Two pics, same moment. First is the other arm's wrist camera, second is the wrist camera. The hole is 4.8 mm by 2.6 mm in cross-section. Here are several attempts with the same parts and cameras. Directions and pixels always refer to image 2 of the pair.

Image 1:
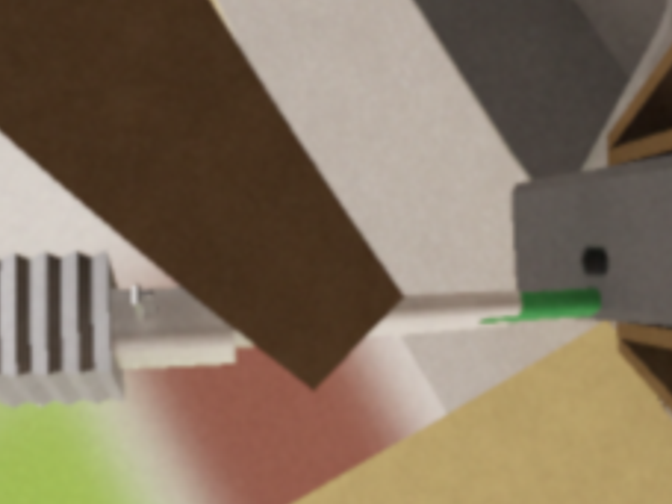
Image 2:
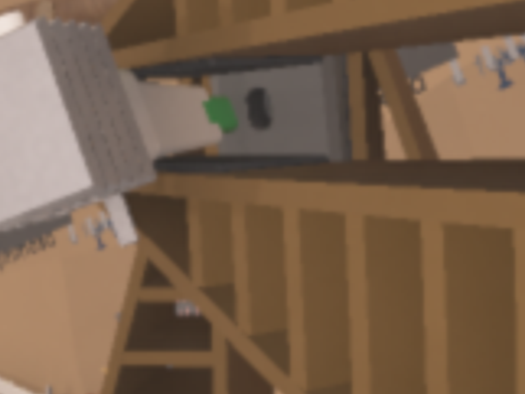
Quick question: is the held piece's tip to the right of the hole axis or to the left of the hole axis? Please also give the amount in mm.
Left, 3.6 mm
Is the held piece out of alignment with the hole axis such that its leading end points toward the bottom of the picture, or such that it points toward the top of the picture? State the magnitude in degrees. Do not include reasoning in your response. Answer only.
Down, 9°
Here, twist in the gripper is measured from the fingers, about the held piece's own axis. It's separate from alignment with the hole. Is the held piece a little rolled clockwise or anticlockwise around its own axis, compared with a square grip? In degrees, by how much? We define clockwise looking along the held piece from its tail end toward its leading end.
Anticlockwise, 18°
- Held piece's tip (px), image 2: (226, 114)
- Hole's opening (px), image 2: (258, 109)
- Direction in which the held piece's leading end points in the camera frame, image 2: [0.34, -0.02, 0.94]

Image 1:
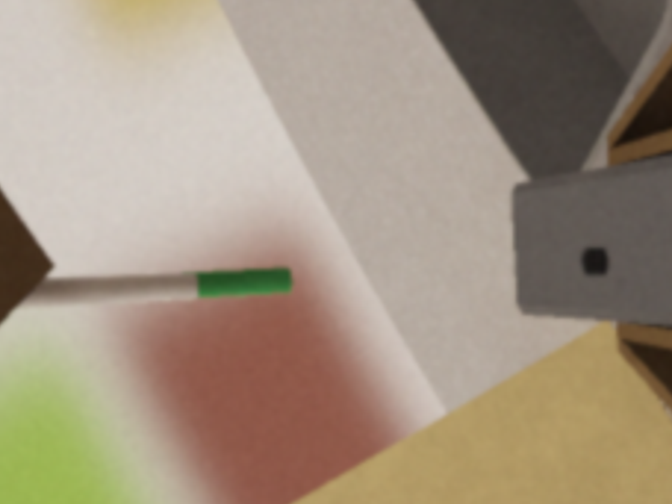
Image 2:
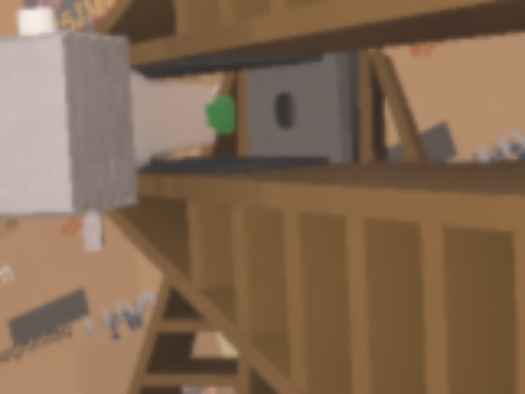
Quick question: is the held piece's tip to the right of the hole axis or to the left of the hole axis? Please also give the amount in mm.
0.0 mm
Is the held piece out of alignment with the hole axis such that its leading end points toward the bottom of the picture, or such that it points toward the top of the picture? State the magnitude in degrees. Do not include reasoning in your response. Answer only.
0°
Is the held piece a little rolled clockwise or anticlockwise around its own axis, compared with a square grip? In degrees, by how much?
0°
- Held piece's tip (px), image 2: (226, 114)
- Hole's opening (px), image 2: (285, 111)
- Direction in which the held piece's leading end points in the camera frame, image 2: [0.34, -0.02, 0.94]

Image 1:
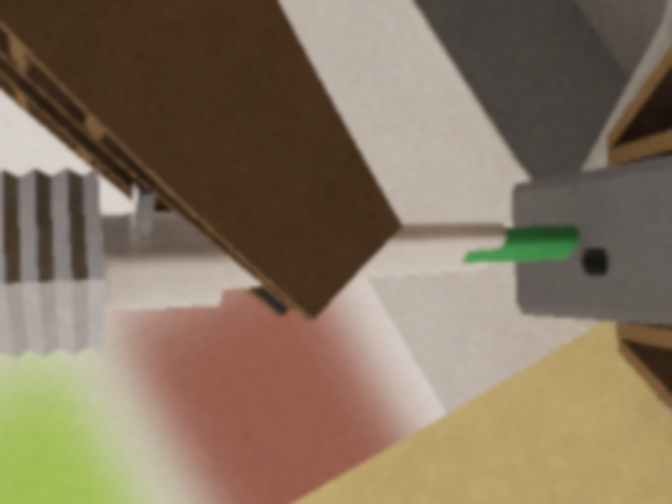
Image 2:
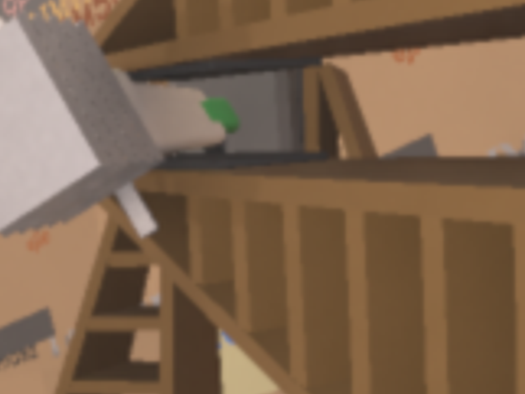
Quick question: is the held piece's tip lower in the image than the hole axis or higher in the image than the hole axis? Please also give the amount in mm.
Higher, 2.2 mm
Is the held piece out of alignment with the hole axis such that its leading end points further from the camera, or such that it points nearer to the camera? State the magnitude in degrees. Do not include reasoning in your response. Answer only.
0°
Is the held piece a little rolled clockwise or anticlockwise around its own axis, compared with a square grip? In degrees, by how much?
Anticlockwise, 28°
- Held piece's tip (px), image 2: (226, 115)
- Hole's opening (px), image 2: (214, 136)
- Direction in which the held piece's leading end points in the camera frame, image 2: [0.35, -0.02, 0.94]

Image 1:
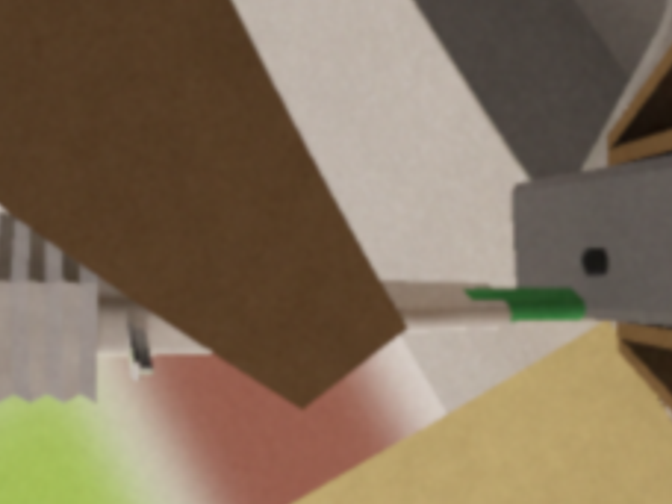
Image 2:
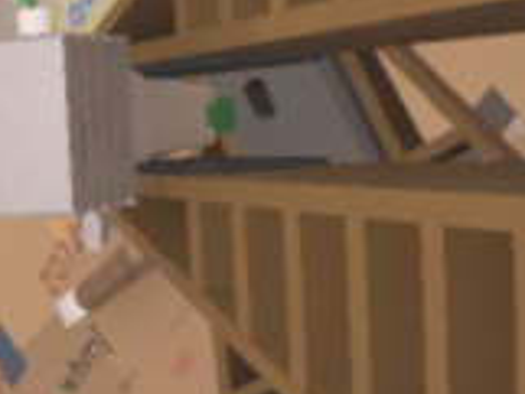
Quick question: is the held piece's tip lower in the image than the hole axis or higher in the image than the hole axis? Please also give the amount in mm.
Lower, 1.2 mm
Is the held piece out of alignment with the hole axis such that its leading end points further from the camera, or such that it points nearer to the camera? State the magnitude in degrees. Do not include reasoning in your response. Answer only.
Further, 3°
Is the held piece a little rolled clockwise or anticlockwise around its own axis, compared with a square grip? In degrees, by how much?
0°
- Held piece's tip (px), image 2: (226, 114)
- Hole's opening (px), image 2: (260, 98)
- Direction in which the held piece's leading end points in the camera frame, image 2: [0.34, -0.02, 0.94]

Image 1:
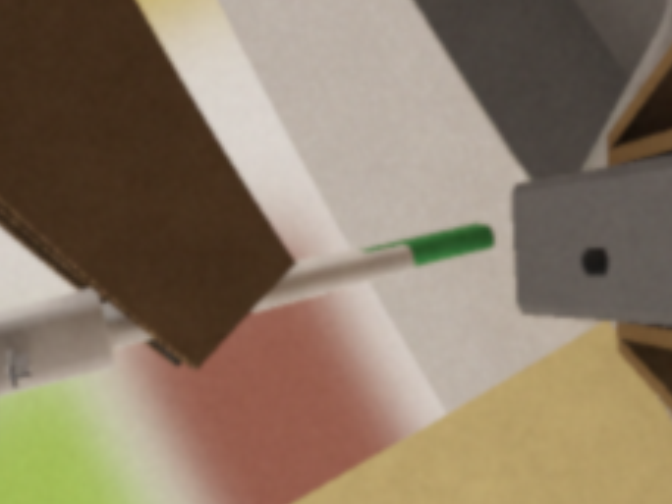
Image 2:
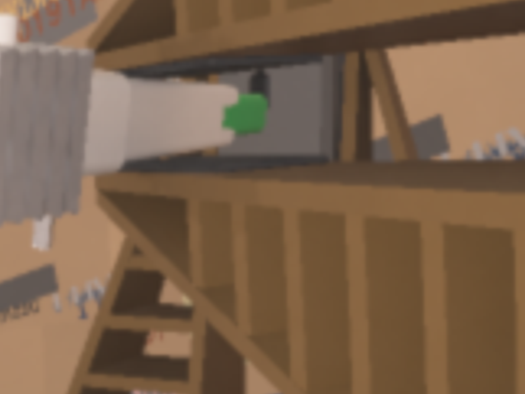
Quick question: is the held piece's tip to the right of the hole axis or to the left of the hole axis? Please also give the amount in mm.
Right, 2.8 mm
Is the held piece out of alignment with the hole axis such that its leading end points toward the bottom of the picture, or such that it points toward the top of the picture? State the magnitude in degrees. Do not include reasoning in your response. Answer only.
0°
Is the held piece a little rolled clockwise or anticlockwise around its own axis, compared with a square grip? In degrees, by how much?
Clockwise, 10°
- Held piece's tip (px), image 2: (258, 114)
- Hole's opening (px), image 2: (259, 91)
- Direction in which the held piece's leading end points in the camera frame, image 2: [0.50, -0.03, 0.87]
